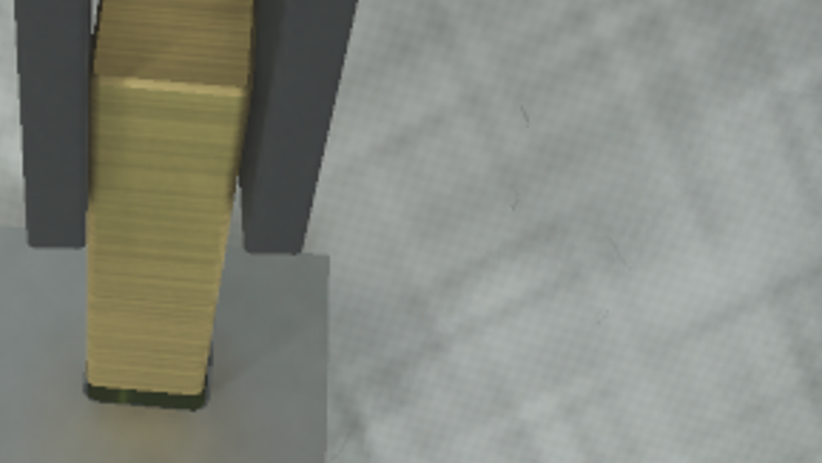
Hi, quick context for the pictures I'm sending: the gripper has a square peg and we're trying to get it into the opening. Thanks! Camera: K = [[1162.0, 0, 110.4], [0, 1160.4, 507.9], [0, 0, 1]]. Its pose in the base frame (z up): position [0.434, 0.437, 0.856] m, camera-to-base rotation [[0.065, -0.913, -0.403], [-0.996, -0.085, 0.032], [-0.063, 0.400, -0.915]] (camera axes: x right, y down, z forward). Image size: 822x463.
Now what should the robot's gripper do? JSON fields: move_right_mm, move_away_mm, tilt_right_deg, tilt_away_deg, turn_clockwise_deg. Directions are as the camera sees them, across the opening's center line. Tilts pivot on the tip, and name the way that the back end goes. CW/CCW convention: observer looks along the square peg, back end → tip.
{"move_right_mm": 0.3, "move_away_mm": 0.1, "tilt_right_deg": 0, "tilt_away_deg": 0, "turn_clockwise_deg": 0}

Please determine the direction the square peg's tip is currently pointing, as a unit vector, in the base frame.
[-0.77, 0.01, -0.63]

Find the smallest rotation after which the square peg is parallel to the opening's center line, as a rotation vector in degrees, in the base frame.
[0, 0, 0]

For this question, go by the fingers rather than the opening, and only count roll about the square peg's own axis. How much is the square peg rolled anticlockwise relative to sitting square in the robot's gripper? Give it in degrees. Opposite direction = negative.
-5

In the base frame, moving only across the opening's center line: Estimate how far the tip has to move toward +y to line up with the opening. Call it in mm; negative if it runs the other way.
-0.3

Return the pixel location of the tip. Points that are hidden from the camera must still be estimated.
[148, 344]

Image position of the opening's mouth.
[150, 353]

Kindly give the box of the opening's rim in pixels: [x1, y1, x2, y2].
[85, 300, 212, 409]

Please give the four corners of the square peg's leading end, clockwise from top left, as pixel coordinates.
[101, 297], [204, 306], [198, 394], [90, 384]

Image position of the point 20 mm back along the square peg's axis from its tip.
[158, 229]

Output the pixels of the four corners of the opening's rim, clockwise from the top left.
[97, 300], [212, 311], [205, 409], [85, 397]

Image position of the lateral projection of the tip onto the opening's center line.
[151, 344]

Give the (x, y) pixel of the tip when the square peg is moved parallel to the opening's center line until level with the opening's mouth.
[147, 353]

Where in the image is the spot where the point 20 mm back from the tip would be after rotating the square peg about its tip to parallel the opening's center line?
[158, 229]
